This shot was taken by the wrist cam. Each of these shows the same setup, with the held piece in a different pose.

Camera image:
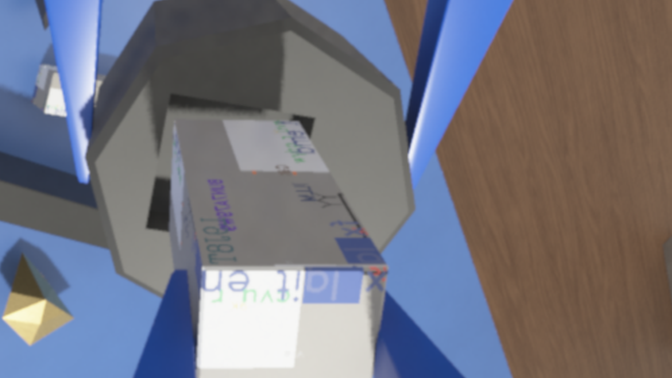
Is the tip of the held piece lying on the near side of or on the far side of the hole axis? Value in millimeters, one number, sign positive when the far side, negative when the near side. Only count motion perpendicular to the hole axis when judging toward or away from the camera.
-3.4

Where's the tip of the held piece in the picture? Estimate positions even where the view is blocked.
(232, 177)

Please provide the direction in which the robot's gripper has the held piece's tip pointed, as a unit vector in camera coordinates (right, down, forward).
[-0.09, -0.35, 0.93]

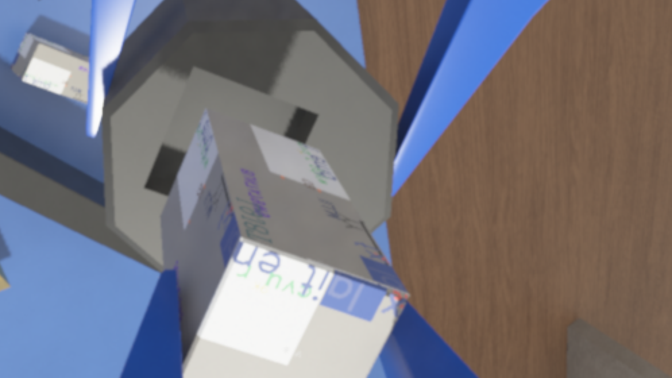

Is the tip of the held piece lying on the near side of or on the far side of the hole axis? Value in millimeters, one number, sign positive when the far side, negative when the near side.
-2.3

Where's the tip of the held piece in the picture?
(238, 182)

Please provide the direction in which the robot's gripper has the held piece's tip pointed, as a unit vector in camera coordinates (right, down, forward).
[-0.07, -0.32, 0.94]

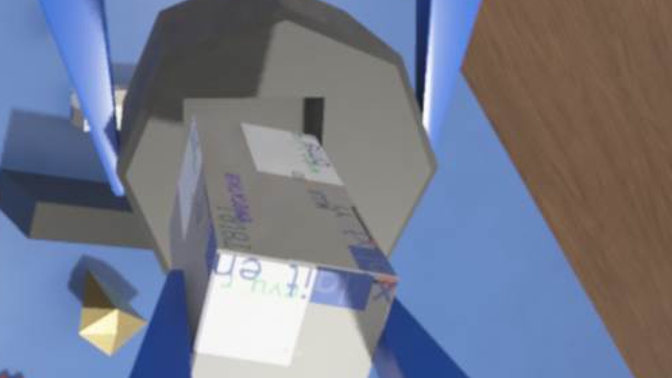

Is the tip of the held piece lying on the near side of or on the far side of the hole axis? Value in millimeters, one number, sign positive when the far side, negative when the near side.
-4.8

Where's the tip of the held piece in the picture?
(240, 181)

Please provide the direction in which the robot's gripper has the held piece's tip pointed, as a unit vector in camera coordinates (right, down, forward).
[-0.06, -0.33, 0.94]

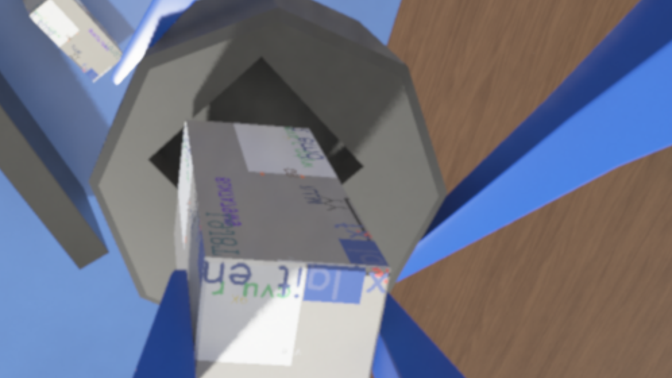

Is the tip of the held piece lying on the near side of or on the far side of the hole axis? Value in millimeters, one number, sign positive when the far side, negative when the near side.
2.5

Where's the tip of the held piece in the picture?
(240, 181)

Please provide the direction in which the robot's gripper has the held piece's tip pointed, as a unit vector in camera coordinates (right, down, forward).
[-0.06, -0.33, 0.94]
